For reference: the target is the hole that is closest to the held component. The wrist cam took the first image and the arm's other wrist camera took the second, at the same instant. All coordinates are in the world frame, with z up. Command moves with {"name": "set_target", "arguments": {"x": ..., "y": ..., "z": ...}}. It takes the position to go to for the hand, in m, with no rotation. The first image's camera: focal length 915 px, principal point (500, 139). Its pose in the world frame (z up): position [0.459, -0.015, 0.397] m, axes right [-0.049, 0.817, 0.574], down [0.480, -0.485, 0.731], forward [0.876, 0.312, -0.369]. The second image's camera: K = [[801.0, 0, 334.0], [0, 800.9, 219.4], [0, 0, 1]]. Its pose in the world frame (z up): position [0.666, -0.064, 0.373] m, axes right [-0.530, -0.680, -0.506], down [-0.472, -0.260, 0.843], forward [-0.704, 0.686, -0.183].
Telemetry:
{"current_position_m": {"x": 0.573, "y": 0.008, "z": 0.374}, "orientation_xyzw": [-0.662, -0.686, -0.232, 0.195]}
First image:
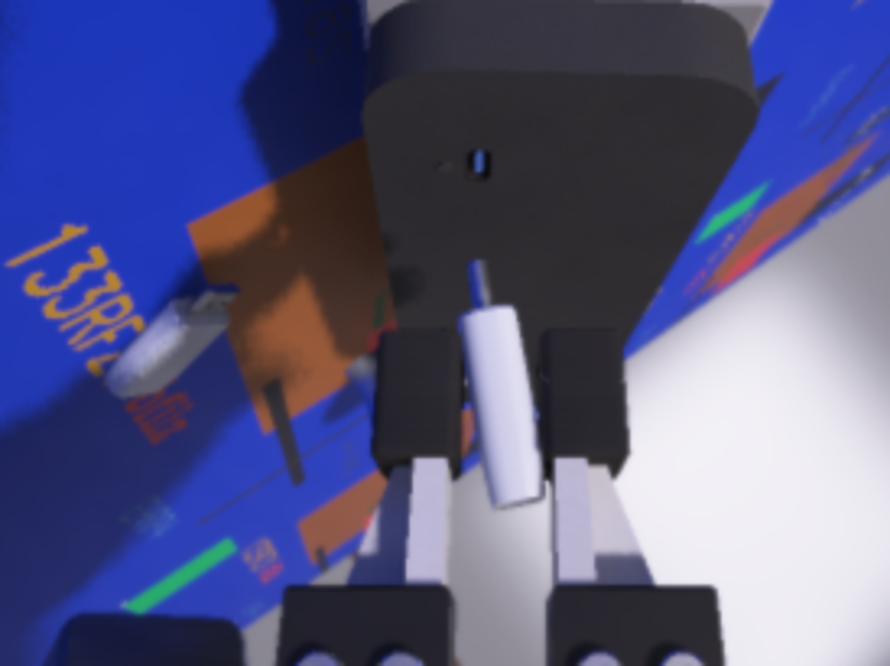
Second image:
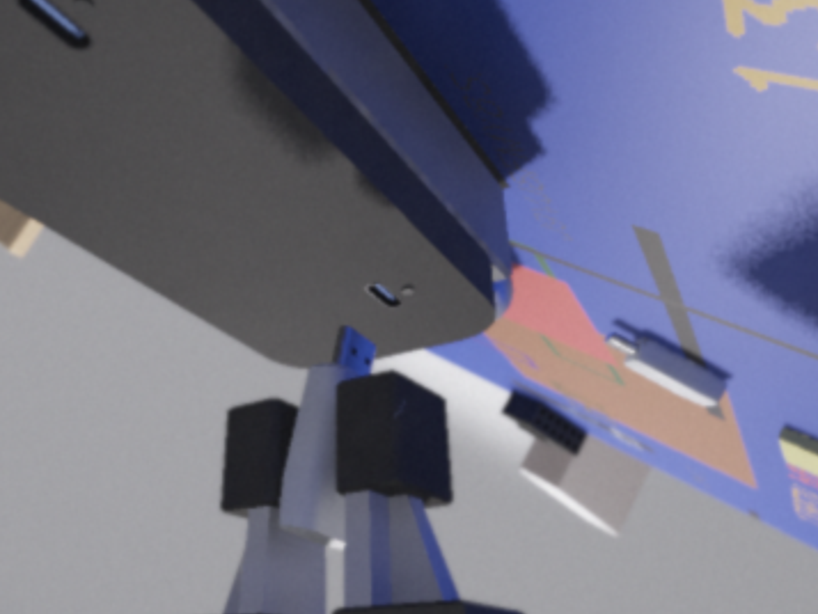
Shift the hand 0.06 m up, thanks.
{"name": "set_target", "arguments": {"x": 0.573, "y": 0.008, "z": 0.434}}
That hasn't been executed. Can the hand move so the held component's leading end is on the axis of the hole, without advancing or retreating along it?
{"name": "set_target", "arguments": {"x": 0.565, "y": 0.008, "z": 0.374}}
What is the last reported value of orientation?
[-0.662, -0.686, -0.232, 0.195]
